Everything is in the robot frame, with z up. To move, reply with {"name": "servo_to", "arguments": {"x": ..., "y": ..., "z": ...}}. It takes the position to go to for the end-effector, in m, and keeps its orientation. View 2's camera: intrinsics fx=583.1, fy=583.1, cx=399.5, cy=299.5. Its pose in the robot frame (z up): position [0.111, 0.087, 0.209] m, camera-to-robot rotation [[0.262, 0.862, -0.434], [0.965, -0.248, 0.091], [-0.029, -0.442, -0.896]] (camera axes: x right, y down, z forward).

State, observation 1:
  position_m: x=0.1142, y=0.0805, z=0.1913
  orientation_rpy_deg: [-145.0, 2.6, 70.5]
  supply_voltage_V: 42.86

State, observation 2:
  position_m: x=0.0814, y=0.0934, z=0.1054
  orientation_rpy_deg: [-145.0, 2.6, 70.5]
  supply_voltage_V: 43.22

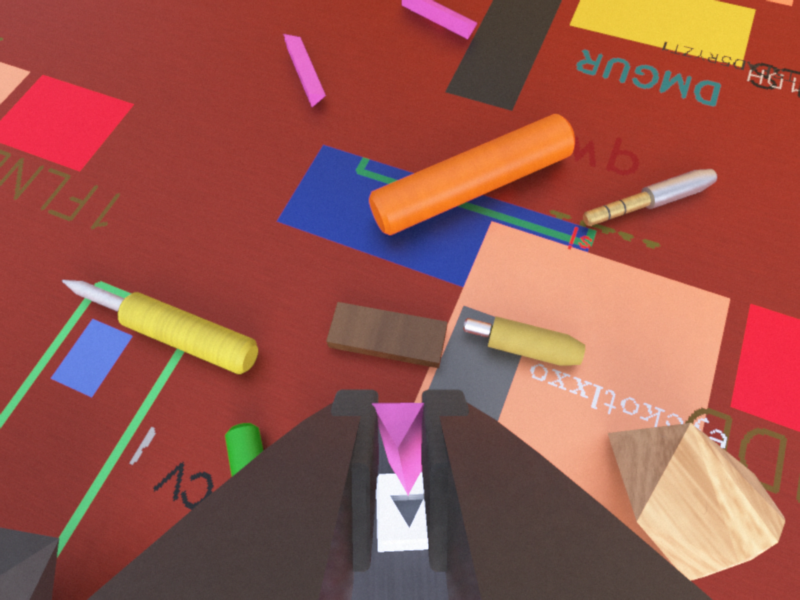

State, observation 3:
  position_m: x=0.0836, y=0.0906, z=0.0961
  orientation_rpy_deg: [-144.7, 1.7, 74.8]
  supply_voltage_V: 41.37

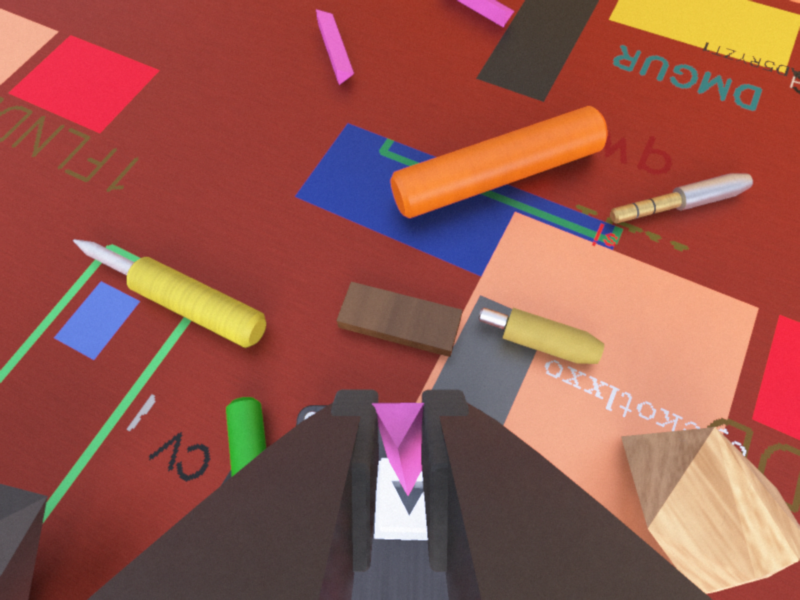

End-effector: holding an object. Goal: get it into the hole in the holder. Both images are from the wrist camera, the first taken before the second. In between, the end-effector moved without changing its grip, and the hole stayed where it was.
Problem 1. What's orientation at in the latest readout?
[-144.7, 1.7, 74.8]
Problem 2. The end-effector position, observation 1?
x=0.1142, y=0.0805, z=0.1913
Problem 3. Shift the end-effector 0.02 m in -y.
{"name": "servo_to", "arguments": {"x": 0.0836, "y": 0.0706, "z": 0.0961}}
